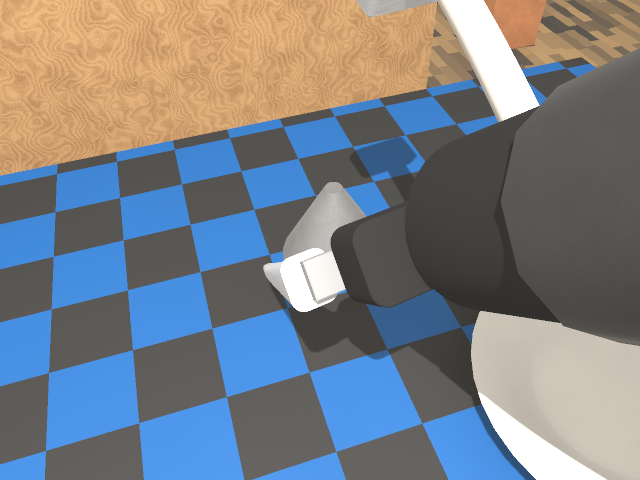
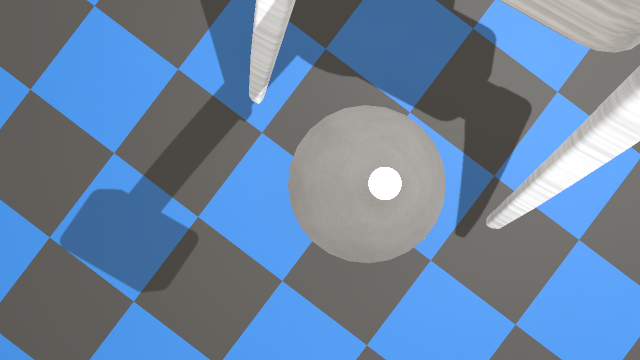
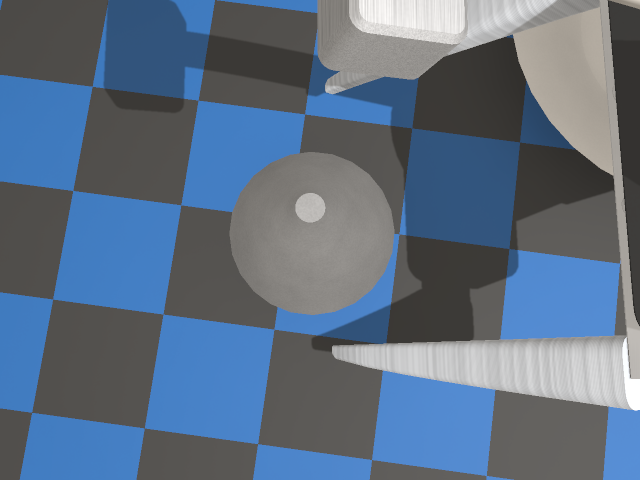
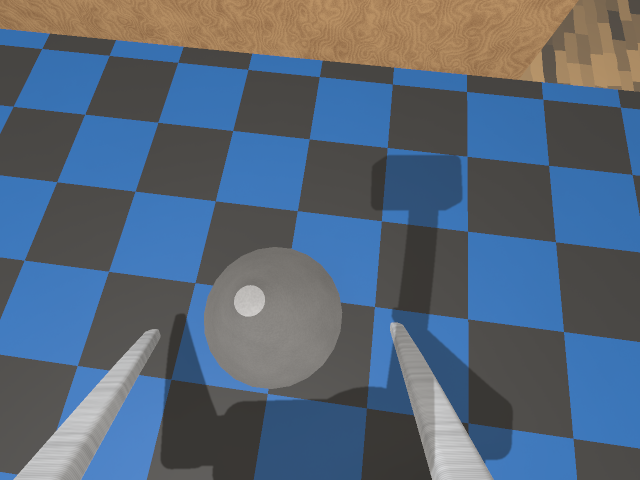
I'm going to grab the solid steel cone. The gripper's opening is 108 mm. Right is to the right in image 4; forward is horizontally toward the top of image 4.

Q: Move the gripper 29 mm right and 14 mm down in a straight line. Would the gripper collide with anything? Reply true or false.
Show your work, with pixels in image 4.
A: Path of the gripper's tip: [275, 329] to [335, 329]
Height above the table: 18 mm to 4 mm
After 22 mm, a finger hits the solid steel cone at [208, 335].
Answer: true
